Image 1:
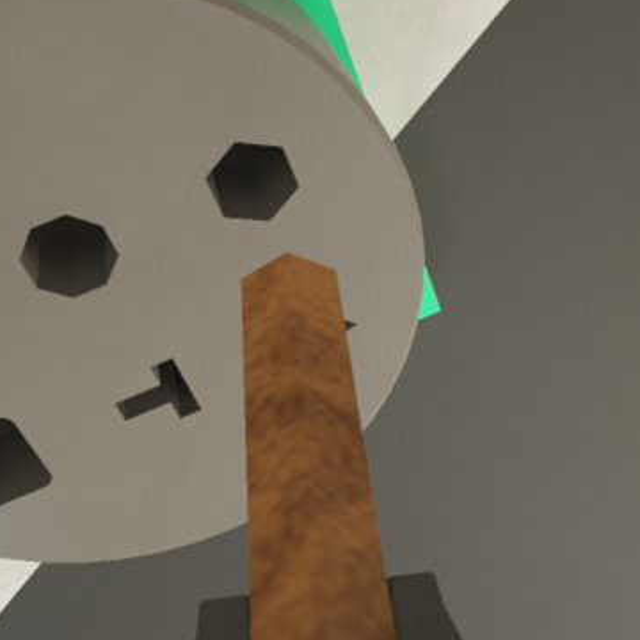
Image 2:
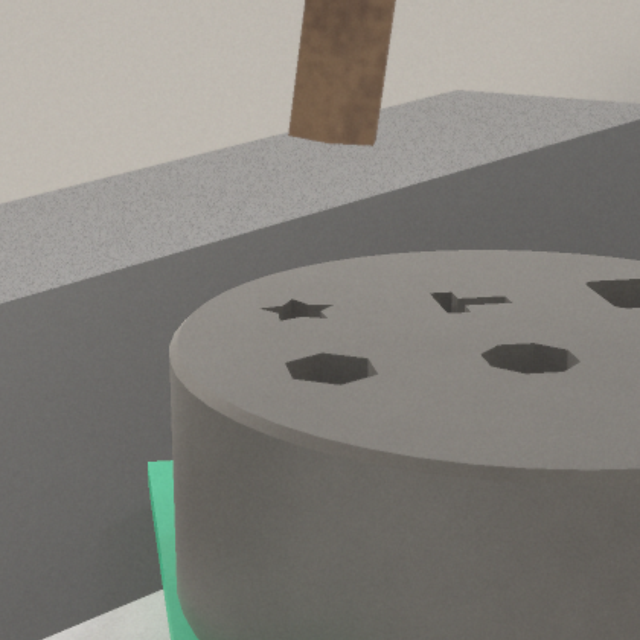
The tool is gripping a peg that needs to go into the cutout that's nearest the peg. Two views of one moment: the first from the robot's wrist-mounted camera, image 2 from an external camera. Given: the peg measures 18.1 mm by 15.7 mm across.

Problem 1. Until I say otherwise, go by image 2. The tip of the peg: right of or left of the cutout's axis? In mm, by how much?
0 mm

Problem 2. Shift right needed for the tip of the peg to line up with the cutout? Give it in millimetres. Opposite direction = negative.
0
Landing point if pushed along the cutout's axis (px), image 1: [253, 183]

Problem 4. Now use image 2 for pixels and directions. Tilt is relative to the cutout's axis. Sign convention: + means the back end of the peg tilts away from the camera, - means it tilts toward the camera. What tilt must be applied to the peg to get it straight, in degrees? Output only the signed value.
-4

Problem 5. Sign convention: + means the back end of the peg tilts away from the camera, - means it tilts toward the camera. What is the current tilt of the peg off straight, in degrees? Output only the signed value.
+4
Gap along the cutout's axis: 46 mm
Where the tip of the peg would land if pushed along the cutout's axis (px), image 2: [330, 368]
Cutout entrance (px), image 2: [330, 368]

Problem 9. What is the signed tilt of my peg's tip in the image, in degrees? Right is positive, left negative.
-7°

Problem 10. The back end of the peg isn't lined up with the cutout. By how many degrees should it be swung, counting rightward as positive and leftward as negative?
-7°
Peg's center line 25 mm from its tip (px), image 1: [300, 395]
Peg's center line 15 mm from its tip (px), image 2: [343, 56]
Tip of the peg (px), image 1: [290, 296]
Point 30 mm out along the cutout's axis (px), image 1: [275, 251]
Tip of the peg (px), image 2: [332, 138]
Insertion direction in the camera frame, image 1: [-0.26, -0.50, 0.83]
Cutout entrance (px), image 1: [252, 182]

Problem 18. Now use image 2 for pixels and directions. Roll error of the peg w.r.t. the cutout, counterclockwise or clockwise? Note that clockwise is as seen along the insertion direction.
Clockwise
